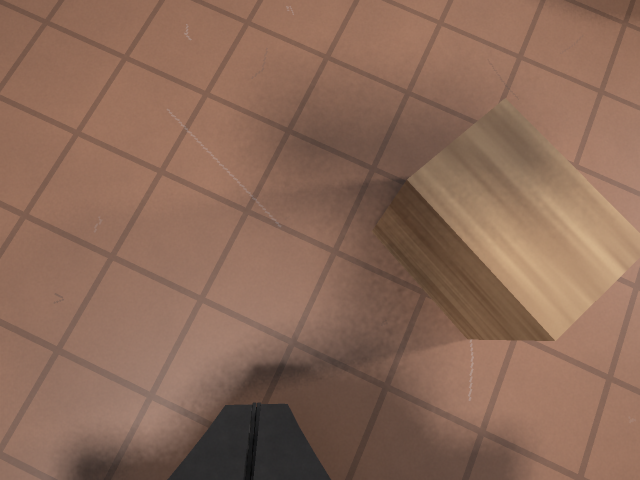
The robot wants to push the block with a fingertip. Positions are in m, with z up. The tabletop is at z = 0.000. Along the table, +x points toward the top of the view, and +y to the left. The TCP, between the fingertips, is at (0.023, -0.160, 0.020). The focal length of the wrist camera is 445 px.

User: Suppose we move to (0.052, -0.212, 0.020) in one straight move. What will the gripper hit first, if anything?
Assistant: The block

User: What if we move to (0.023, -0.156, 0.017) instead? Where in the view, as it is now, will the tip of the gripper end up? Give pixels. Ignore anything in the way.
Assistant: (241, 410)

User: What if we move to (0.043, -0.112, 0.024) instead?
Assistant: (47, 324)

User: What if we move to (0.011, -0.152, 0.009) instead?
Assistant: (229, 456)
